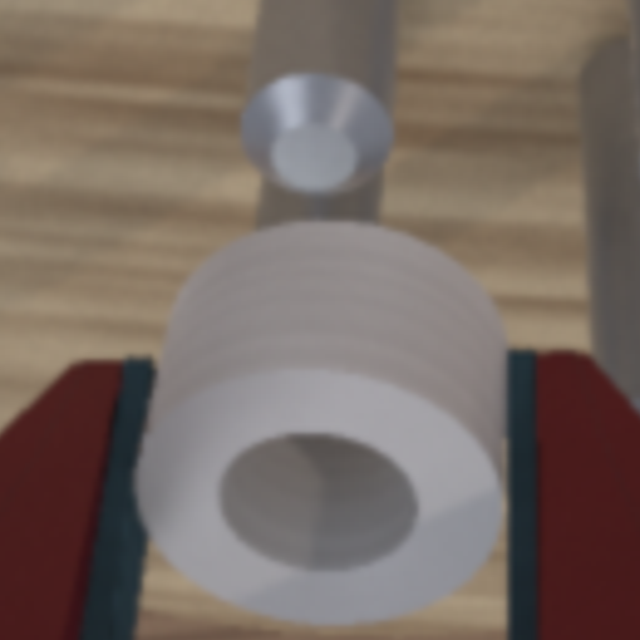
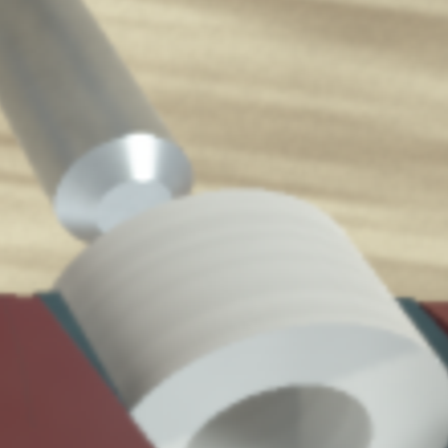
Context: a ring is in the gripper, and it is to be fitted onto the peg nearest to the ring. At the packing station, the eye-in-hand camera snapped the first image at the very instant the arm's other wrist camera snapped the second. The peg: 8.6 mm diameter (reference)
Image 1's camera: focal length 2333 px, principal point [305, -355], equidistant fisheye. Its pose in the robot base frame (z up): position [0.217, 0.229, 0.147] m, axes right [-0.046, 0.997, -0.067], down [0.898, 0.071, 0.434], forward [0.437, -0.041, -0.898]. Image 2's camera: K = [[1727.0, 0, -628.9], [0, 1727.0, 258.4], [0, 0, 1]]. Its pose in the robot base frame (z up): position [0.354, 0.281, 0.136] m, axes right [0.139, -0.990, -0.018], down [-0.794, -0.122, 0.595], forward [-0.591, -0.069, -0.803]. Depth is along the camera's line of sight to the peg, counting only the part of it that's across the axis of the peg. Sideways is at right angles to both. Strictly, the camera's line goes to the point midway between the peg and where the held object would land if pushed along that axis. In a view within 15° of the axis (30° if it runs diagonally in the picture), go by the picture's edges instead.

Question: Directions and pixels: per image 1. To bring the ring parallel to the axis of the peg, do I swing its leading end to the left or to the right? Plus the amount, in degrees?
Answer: 2° left
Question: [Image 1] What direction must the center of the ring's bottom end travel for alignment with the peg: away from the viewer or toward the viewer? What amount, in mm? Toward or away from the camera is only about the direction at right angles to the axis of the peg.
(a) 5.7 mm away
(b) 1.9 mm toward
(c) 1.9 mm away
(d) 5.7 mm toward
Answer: b
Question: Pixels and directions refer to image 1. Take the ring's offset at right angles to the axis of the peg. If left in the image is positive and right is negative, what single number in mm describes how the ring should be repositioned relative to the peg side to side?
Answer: +2.2 mm
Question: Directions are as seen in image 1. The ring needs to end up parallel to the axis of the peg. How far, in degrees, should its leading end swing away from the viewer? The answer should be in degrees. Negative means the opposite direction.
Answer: -1
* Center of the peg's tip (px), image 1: [314, 157]
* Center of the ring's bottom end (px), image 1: [338, 349]
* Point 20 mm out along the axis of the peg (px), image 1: [287, 407]
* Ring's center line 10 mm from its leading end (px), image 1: [320, 483]
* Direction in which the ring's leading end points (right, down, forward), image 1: [0.10, -0.41, 0.91]
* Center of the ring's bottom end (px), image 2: [190, 311]
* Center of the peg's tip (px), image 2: [133, 209]
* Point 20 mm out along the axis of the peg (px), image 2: [257, 419]
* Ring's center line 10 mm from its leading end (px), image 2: [263, 434]
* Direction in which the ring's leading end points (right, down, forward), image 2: [-0.01, -0.62, 0.79]
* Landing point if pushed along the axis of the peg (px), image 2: [113, 179]
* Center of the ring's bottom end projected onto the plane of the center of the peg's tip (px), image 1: [351, 187]
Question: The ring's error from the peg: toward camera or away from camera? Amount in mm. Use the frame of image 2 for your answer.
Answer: Toward camera, 3.0 mm.
